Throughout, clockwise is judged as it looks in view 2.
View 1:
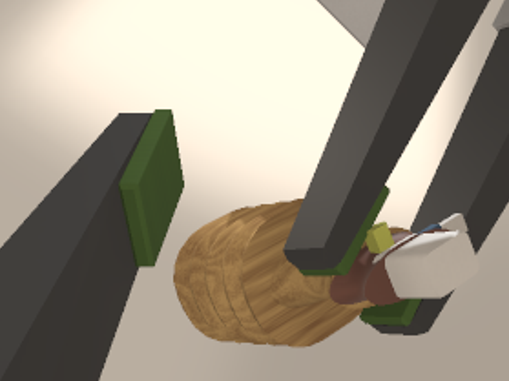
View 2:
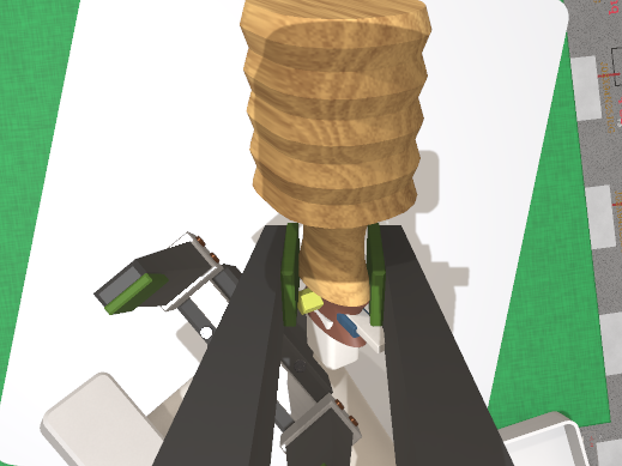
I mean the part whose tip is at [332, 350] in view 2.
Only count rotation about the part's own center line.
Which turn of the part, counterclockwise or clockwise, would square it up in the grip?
clockwise

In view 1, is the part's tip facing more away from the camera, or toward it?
toward

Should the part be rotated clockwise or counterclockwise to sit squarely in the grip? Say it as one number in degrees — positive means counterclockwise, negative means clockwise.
-31
